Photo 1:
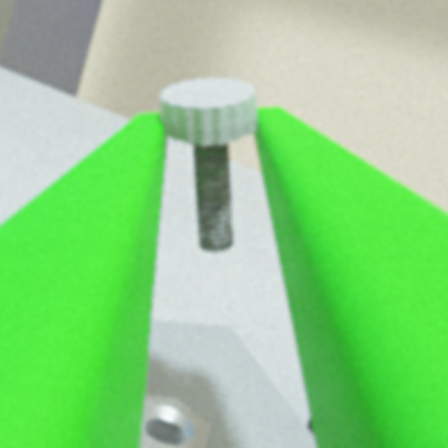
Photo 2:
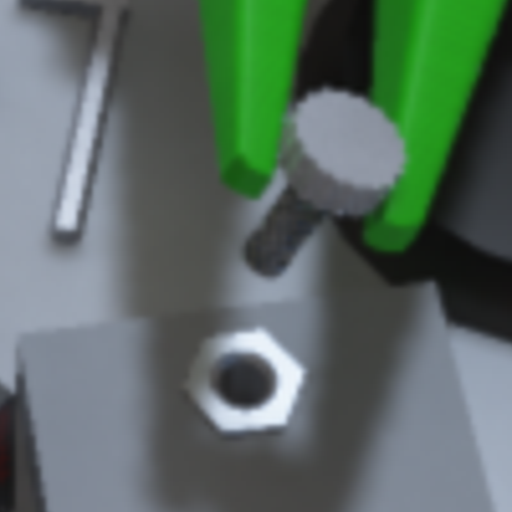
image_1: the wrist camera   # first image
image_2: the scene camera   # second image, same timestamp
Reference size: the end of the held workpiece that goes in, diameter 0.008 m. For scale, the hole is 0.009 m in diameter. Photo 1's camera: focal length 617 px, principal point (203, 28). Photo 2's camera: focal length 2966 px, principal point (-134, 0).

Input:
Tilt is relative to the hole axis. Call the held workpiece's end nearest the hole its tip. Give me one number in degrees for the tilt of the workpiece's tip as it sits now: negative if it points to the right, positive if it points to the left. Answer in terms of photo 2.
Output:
+19°

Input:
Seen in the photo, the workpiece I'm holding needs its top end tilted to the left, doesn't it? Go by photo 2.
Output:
Yes

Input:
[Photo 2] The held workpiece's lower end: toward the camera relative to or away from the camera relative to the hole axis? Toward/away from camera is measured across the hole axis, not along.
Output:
Away

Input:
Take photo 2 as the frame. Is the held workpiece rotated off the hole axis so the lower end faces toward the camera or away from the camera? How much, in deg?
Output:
Toward, 11 deg

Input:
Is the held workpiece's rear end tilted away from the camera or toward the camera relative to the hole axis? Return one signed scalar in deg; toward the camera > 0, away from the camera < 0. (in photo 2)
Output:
-11
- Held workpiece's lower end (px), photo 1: (216, 244)
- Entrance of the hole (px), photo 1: (166, 424)
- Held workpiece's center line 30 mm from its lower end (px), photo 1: (208, 107)
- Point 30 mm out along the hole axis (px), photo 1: (203, 287)
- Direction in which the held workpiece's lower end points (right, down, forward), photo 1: [0.05, 0.98, 0.19]
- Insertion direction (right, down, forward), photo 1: [-0.26, 0.96, -0.01]
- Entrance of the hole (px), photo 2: (244, 380)
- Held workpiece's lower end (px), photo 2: (262, 259)
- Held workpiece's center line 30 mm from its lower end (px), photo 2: (341, 151)
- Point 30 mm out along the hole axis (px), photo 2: (256, 296)
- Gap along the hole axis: 0.0398 m
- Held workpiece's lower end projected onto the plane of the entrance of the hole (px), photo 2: (245, 373)
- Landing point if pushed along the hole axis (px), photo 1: (165, 429)
